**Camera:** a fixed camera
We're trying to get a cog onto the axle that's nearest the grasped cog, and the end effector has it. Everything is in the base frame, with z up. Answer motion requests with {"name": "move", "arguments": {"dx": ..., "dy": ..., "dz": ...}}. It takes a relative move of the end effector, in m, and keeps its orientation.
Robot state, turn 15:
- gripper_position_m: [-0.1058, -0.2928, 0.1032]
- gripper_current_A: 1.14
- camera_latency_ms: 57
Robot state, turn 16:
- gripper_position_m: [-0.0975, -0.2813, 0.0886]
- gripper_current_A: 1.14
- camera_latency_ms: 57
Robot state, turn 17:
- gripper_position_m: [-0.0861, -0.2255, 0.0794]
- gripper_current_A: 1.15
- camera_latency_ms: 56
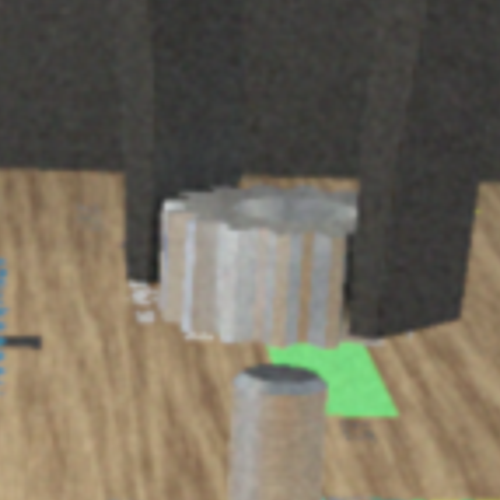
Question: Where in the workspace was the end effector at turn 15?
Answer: [-0.1058, -0.2928, 0.1032]

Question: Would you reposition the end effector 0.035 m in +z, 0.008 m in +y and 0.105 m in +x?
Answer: {"name": "move", "arguments": {"dx": 0.1050, "dy": 0.0080, "dz": 0.0350}}
